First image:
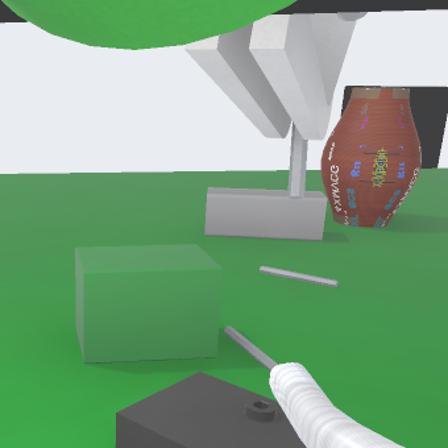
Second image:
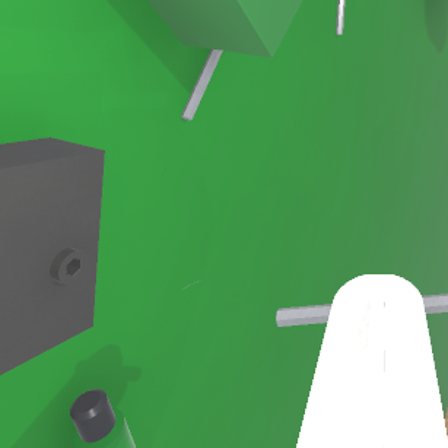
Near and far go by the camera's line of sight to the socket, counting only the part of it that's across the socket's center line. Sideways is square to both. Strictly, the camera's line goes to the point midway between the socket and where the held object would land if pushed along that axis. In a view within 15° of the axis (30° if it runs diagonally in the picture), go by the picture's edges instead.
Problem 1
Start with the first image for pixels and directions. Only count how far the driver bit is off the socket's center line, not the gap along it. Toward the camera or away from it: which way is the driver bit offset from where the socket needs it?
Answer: Away

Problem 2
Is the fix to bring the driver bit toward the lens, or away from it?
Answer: Toward the lens, 5.7 mm.

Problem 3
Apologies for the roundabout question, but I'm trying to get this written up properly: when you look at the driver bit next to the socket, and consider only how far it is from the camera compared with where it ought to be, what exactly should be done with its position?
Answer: Move it closer to the camera

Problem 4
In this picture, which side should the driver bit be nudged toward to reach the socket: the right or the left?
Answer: It should be nudged toward the left.

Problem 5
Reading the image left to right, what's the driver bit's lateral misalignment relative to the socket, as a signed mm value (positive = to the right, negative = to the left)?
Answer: +3.0 mm

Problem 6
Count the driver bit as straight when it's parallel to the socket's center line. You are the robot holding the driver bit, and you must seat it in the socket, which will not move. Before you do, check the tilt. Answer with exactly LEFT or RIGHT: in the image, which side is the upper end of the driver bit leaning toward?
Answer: LEFT

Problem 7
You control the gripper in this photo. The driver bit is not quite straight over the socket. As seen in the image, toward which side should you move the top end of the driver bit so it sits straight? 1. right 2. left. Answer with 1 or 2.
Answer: 1

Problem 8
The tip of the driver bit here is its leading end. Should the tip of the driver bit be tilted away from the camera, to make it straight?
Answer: Yes
